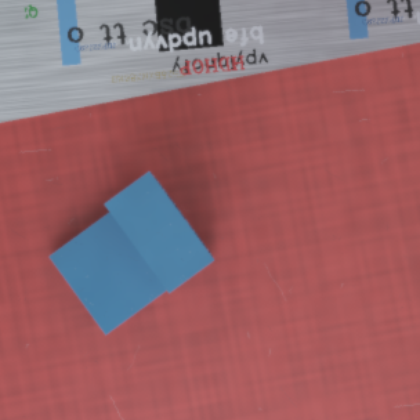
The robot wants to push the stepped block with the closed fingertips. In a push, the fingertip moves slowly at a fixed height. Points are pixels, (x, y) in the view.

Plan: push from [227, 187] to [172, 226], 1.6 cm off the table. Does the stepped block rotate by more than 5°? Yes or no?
No
